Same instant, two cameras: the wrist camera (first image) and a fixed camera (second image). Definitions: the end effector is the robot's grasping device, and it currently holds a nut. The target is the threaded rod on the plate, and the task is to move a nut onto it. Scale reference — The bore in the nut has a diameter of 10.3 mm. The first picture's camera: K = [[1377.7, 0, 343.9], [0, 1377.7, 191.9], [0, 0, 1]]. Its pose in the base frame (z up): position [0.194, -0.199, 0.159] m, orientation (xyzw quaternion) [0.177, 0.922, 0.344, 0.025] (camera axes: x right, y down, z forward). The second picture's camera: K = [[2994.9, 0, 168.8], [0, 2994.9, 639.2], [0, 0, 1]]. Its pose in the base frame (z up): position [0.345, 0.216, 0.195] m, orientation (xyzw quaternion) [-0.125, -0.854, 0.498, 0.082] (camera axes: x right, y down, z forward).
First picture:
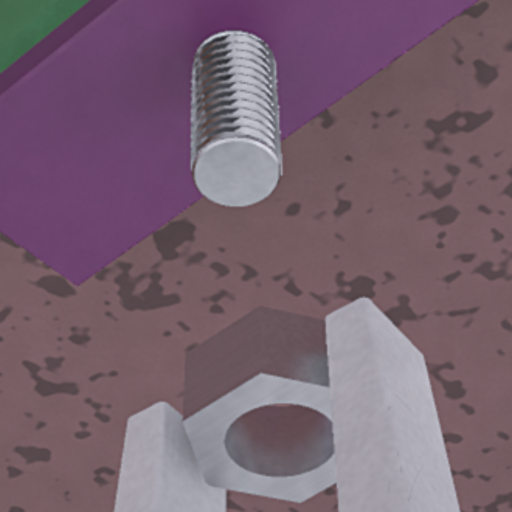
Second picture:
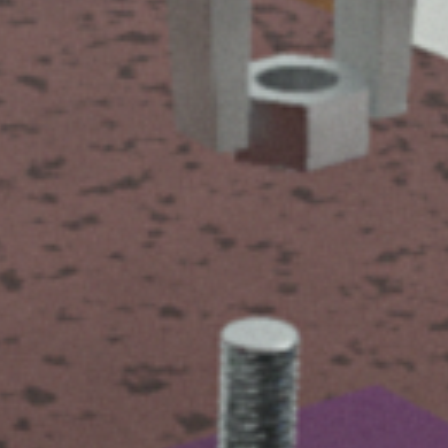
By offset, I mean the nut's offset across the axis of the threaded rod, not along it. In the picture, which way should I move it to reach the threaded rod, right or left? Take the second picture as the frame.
left

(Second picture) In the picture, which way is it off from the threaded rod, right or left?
right

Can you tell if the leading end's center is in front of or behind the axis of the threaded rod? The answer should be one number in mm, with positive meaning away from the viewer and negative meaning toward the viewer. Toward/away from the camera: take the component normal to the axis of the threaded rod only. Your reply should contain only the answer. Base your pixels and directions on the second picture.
-3.1

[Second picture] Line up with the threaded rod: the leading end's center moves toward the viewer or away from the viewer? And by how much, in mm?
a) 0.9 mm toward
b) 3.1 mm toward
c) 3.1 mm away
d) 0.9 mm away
c
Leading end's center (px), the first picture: (279, 370)
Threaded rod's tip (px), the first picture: (236, 174)
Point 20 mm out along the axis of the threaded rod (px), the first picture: (240, 305)
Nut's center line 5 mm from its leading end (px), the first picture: (280, 411)
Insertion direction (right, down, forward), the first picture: [-0.08, -0.64, 0.76]
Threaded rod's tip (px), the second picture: (260, 332)
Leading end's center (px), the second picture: (295, 146)
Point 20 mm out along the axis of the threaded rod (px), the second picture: (265, 182)
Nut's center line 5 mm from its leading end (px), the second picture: (296, 107)
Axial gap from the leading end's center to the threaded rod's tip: 25.9 mm
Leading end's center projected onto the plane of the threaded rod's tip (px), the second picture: (287, 343)
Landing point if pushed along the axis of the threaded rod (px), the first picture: (270, 194)
